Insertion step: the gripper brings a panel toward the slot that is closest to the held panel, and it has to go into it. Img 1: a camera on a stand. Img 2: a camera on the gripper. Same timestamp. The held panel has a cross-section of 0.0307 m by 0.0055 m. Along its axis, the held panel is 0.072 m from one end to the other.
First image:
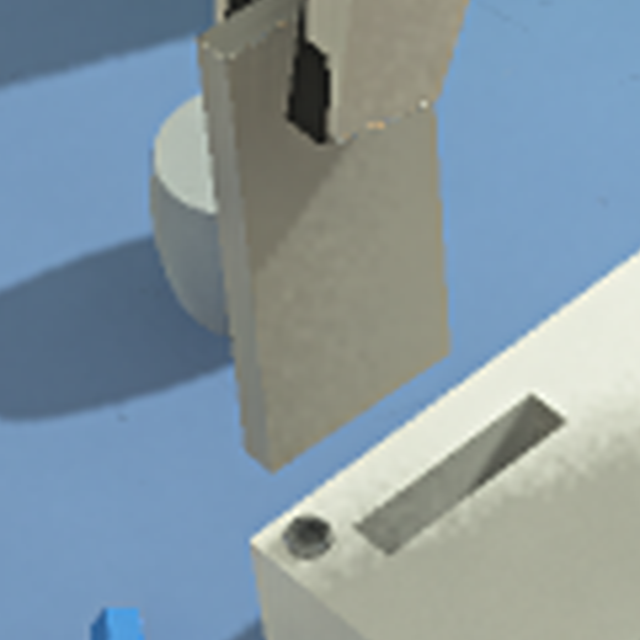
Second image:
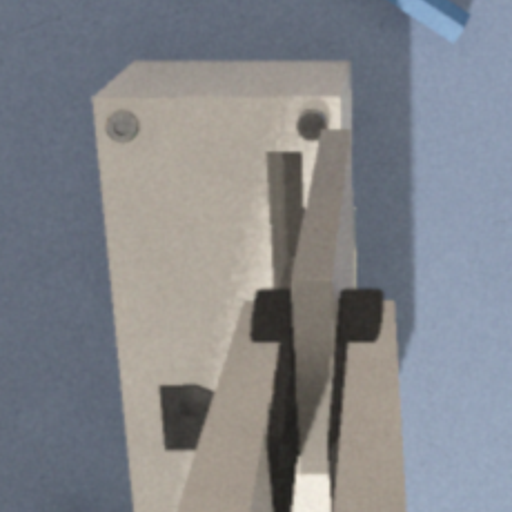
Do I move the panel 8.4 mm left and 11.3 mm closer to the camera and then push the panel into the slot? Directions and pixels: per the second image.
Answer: Not yet. That move goes the wrong way. Swing the panel's back end 2° closer to the camera, pivoting on its tip. Shift the panel 8.4 mm left and 11.3 mm farther from the camera. Then push it straight in.
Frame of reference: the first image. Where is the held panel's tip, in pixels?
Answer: [348, 402]
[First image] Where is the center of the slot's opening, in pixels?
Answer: [461, 473]
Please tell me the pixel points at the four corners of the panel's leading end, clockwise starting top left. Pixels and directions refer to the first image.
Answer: [244, 452], [423, 332], [451, 354], [272, 475]
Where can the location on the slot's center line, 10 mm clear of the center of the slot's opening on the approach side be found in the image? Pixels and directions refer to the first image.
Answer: [456, 425]
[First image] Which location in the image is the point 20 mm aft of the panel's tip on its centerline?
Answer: [339, 295]
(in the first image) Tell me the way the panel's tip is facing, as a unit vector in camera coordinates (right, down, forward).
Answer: [-0.03, 0.62, 0.78]
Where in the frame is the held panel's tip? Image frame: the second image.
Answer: [338, 206]
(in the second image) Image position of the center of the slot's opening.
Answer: [287, 229]
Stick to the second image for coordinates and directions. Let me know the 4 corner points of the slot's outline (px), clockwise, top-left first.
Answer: [266, 151], [302, 151], [308, 303], [274, 303]
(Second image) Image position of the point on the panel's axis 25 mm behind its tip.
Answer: [331, 255]
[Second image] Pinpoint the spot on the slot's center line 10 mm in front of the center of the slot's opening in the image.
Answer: [282, 245]
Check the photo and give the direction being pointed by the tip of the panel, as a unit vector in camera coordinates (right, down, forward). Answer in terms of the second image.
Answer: [-0.03, -0.40, 0.92]
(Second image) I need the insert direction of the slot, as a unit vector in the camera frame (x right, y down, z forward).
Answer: [-0.02, -0.35, 0.94]
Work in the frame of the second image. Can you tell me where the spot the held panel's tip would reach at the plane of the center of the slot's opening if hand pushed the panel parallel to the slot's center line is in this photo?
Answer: [342, 188]
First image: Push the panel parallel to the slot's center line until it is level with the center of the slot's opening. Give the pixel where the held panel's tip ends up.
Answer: [356, 462]
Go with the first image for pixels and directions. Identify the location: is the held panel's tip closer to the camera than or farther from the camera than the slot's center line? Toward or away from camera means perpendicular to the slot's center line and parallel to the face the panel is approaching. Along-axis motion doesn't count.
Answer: farther
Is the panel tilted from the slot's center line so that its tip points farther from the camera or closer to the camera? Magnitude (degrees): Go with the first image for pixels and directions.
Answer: 2° closer
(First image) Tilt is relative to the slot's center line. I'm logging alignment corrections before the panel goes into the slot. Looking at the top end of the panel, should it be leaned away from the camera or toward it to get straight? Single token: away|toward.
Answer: toward
